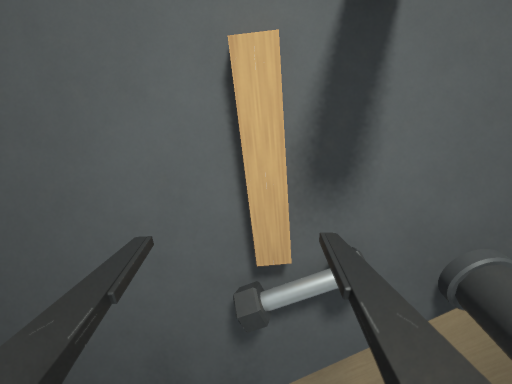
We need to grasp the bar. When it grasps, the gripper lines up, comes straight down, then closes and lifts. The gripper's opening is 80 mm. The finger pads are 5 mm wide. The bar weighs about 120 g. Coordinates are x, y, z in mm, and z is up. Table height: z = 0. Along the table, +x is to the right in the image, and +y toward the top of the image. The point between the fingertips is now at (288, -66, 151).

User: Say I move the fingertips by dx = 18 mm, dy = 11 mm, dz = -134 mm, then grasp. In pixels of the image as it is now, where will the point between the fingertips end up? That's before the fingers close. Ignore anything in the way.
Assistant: (263, 149)

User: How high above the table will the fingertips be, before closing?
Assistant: 18 mm

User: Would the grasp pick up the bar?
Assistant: Yes

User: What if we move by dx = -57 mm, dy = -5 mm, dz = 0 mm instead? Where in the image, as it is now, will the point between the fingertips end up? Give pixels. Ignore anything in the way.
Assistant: (120, 247)

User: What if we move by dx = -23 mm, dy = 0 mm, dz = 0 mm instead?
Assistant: (188, 238)
